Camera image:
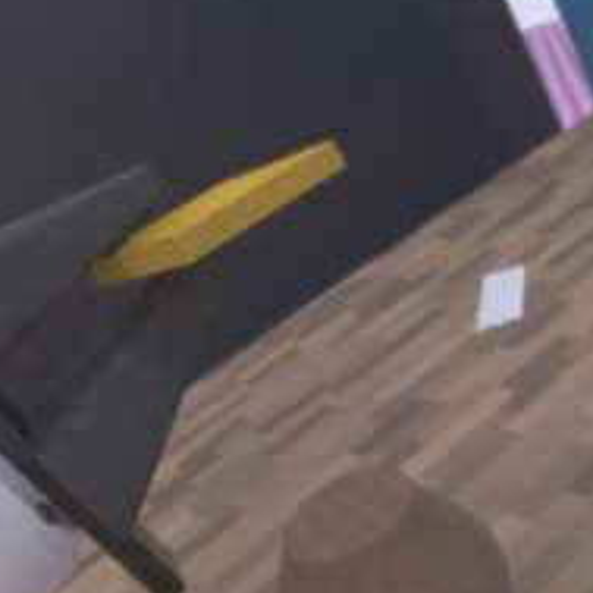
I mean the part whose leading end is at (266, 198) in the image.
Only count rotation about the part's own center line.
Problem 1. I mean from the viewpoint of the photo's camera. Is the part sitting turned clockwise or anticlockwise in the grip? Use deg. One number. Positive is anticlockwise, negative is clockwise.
-17.2
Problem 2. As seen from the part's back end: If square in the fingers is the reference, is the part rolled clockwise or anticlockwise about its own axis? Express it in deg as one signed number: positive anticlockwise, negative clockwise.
17.2
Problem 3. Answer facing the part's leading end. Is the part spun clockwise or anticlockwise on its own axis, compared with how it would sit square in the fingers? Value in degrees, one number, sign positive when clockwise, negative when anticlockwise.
17.2
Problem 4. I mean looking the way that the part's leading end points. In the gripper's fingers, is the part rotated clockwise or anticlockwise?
Anticlockwise
